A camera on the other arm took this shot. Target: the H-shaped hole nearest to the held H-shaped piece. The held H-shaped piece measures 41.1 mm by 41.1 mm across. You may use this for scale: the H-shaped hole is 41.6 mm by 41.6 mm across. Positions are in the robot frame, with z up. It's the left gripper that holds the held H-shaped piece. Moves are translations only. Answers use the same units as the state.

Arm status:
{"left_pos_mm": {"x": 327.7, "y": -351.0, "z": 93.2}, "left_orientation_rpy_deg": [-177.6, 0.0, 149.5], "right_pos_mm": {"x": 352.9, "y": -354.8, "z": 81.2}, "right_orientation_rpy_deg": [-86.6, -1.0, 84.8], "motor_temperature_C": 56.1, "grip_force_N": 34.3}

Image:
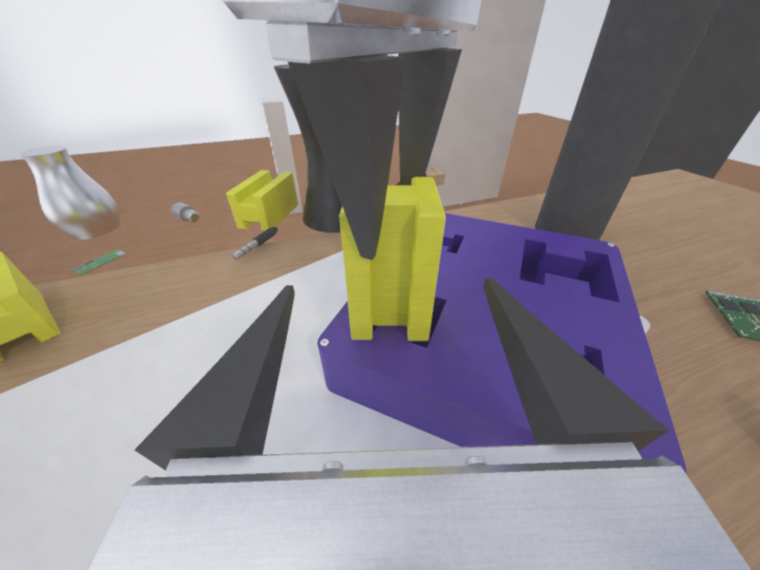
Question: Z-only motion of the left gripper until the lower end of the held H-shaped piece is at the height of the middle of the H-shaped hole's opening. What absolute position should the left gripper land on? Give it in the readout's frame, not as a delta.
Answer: {"x": 327.7, "y": -351.0, "z": 92.7}
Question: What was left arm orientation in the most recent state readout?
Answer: [-177.6, 0.0, 149.5]
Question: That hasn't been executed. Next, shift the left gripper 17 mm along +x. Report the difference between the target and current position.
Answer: {"x": 17.0, "y": 0.0, "z": 0.0}
